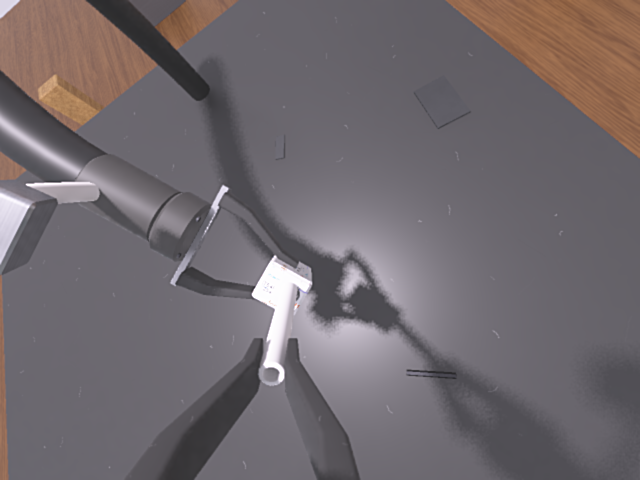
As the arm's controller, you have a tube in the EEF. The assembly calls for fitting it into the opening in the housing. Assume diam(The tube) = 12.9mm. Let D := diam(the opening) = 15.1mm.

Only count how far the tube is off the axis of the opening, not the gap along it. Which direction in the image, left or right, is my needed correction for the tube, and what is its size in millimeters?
Right, 1.9 mm

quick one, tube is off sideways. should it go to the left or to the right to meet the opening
to the right

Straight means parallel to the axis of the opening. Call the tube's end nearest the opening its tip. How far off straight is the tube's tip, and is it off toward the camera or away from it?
7°, toward the camera

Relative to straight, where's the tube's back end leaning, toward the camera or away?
It's leaning away from the camera.

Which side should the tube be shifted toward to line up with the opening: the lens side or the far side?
the far side
